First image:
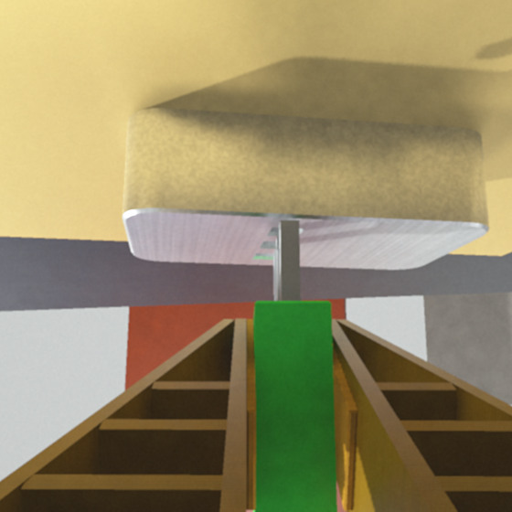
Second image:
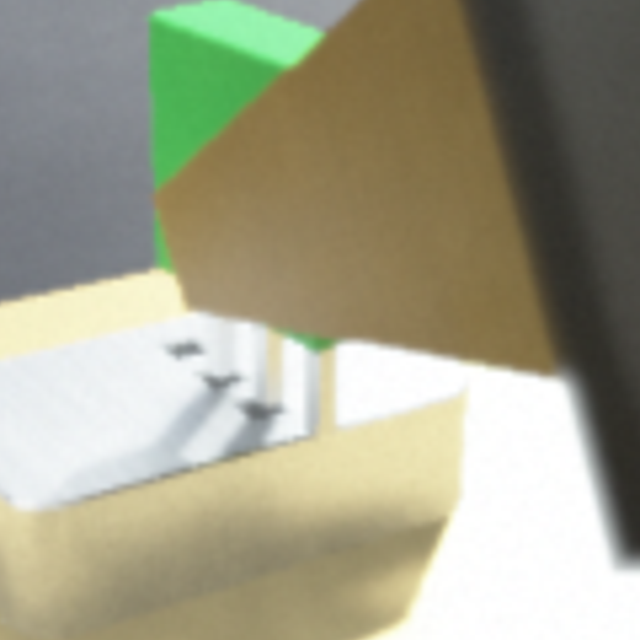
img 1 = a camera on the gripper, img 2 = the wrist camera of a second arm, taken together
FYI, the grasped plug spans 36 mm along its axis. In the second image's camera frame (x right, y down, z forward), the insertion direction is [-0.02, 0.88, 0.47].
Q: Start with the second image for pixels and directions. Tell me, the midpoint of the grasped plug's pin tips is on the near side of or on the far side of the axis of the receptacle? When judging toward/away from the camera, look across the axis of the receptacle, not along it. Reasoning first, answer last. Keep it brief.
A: The second image: tip at [269, 399], receptacle at [222, 376]
The first image: tip at [285, 238], receptacle at [275, 245]
Let g be the gap along the axis, d the offset away from the second image's camera, and s the offset to the right in the second image
s ≈ 4.8 mm
In the second image it looks -2.3 mm out along the axis: 0.9 g + 0.44 d - 0.01 s = -2.3
In the first image it looks 1.3 mm across the axis (right is positive): -0.64 d - 0.77 s = 1.3
Solving: g = 1.3 mm, d = -7.8 mm
So: Near side

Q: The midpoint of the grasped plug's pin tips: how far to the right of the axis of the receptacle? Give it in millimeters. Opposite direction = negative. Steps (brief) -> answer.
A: Tip at [269, 399], receptacle at [222, 376]
Gap along the axis ≈ 1.3 mm
Pushed straight in, it lands at [269, 410]
Its miss has a component of 46.7 px right
Scale that way ≈ 9.83 px/mm
Offset = 46.7 / 9.83 = 4.8 mm
So: 4.8

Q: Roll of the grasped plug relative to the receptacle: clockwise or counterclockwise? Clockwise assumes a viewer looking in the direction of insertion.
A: Counterclockwise
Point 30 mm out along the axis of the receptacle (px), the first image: [276, 444]
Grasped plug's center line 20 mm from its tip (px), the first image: [286, 382]
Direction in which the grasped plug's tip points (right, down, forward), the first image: [0.00, -0.97, 0.22]
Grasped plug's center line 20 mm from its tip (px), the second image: [268, 208]
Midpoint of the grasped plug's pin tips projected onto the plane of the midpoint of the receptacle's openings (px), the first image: [285, 230]
